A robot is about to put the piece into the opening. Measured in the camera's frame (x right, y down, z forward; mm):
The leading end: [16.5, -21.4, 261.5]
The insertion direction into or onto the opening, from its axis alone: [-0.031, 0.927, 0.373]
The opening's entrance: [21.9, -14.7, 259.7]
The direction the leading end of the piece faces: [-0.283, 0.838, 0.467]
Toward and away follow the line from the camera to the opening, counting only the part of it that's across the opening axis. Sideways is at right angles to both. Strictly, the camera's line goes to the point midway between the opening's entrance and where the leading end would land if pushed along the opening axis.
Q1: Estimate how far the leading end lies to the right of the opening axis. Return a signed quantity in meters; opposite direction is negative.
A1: -0.0060

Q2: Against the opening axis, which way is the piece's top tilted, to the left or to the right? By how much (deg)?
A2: 15.2° right

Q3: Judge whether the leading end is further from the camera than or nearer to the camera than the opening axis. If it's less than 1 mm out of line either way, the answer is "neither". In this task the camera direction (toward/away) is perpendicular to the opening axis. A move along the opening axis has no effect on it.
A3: further

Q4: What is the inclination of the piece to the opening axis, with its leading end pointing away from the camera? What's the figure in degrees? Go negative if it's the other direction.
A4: 5.8
